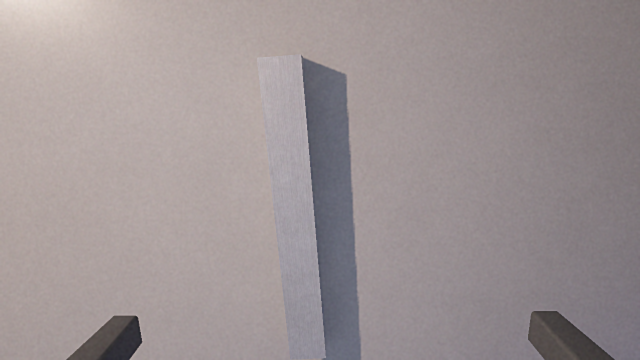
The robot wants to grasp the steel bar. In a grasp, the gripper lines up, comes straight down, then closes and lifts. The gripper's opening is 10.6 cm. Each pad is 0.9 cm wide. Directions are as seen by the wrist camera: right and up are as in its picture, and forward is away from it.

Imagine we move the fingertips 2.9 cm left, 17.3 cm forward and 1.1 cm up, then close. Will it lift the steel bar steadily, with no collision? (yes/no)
yes

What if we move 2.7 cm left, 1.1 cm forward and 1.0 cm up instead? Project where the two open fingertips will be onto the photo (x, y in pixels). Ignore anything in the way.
(69, 281) and (416, 276)

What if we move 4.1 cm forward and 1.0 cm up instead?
(194, 259) and (466, 255)

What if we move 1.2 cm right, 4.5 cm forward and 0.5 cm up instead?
(225, 269) and (491, 265)

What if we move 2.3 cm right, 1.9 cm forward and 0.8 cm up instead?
(237, 281) and (564, 276)
